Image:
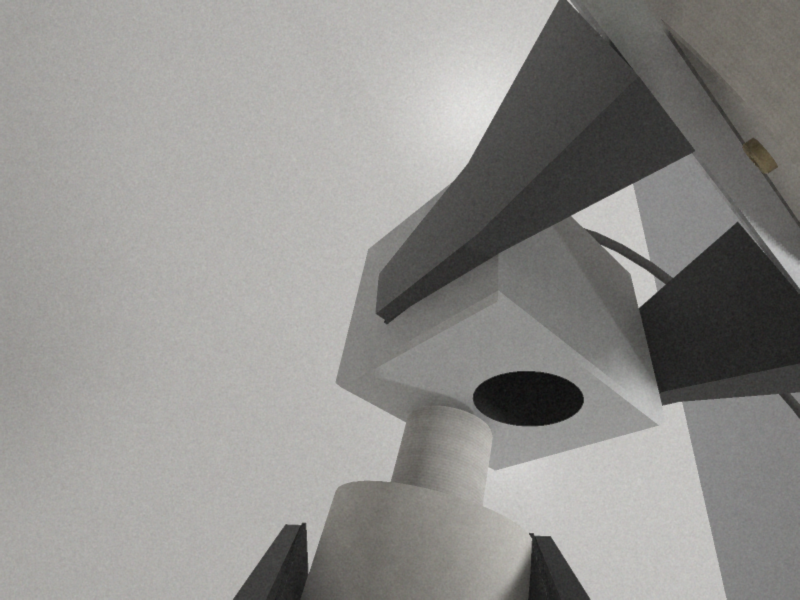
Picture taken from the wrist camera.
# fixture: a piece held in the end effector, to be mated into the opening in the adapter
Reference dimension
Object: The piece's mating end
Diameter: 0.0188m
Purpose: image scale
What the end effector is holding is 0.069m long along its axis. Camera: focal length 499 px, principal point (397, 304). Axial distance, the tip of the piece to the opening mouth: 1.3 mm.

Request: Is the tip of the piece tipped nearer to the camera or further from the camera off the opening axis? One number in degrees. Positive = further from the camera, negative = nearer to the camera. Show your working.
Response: If it were straight, the piece would be seen about 63° from end-on
It's seen about 66° from end-on
Its rear end leans 66 - 63 = 3° further from the camera, so its tip points nearer to the camera
Final answer: -3
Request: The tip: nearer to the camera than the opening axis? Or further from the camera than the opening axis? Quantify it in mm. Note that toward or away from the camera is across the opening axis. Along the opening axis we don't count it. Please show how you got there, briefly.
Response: Tip at (449, 425), opening at (526, 400)
Gap along the axis ≈ 1.3 mm
Pushed straight in, it lands at (450, 420)
Its miss has a component of 23.5 px further from the camera
Scale that way ≈ 2.37 px/mm
Offset = 23.5 / 2.37 = 9.9 mm
Final answer: 9.9 mm further
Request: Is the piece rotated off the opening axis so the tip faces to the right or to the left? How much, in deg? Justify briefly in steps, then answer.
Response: Tip at (449, 425)
30 mm back along its center line: (419, 575)
If it were straight, that would be at (439, 577)
The difference has a component of 20.9 px to the left
At about 5.53 px/mm, that's 20.9 / 5.53 = 3.8 mm
Its rear end leans asin(3.8 / 30) = 7° that way, so its tip points to the right
Final answer: 7° right
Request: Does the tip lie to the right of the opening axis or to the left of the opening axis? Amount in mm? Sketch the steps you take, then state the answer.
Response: Tip at (449, 425), opening at (526, 400)
Gap along the axis ≈ 1.3 mm
Pushed straight in, it lands at (450, 420)
Its miss has a component of 76.3 px to the left
Scale that way ≈ 4.85 px/mm
Offset = 76.3 / 4.85 = 15.7 mm
Final answer: 15.7 mm left
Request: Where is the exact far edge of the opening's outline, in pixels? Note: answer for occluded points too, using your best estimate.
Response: (523, 426)
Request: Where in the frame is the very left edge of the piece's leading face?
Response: (410, 418)
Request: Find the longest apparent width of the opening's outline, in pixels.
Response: 111
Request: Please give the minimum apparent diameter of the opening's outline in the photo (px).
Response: 56
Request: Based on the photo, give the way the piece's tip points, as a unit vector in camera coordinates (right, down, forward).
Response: [0.25, -0.77, 0.59]
